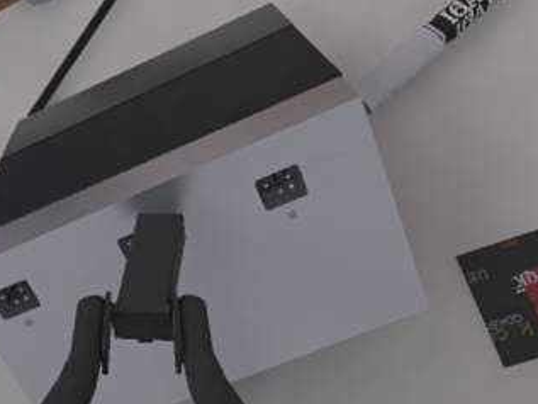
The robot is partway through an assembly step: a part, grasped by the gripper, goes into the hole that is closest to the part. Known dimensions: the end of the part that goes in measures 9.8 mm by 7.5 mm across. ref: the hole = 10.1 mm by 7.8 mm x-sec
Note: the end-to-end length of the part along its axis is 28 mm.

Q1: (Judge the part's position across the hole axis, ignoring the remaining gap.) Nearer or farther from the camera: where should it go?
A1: farther
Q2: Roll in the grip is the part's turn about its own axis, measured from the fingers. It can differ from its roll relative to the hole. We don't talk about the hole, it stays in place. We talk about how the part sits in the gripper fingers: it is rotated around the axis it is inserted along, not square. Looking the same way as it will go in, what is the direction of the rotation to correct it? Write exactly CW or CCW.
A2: CW
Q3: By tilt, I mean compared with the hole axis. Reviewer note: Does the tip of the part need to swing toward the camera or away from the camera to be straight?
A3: The tip needs to swing 17° away from the camera.
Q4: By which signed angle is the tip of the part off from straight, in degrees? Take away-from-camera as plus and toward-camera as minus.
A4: -17°
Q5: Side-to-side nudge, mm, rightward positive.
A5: -4.2 mm
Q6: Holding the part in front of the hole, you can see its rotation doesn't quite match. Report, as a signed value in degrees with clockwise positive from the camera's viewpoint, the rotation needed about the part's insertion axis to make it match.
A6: -20 degrees
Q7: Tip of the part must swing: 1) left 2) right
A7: 1
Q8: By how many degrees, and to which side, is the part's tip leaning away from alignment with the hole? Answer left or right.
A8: 10 degrees, right
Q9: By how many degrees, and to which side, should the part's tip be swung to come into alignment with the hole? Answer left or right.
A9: 10 degrees, left
